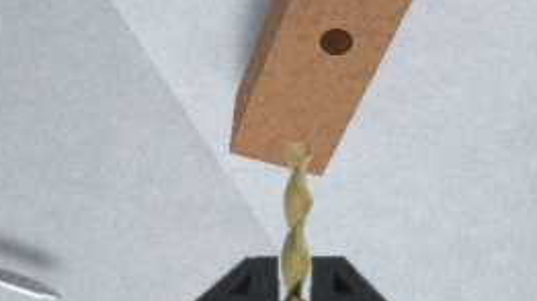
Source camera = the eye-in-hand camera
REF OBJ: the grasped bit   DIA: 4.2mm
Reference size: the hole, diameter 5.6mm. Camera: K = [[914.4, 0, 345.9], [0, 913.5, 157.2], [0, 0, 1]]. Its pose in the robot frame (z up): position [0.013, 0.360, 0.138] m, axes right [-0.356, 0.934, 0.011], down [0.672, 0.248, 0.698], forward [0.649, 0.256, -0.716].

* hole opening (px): [336, 42]
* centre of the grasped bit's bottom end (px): [300, 147]
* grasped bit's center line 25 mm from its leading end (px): [295, 282]
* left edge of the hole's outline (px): [319, 41]
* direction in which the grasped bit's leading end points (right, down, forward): [-0.01, -0.70, 0.72]
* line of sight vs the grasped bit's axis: 44°
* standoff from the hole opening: 24 mm
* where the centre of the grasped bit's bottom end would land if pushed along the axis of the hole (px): [304, 47]

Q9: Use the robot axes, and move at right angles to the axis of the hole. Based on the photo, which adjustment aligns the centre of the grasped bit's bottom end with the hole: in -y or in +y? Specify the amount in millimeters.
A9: +y, 5 mm

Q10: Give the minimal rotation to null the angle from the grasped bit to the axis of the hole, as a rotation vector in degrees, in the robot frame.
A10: [0, 0, 0]

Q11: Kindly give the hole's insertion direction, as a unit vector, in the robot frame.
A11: [0.00, 0.00, -1.00]

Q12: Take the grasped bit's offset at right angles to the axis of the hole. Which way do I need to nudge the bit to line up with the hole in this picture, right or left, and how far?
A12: Right, 5 mm

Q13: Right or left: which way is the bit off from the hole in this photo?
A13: It's off to the left.

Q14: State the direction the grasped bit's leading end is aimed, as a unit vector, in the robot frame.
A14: [0.00, 0.00, -1.00]

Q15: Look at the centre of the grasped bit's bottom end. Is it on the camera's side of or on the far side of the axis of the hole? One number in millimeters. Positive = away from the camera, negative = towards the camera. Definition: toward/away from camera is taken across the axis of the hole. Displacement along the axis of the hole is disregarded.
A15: +1

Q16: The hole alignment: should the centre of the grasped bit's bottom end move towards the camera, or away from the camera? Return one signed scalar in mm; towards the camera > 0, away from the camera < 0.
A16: +1
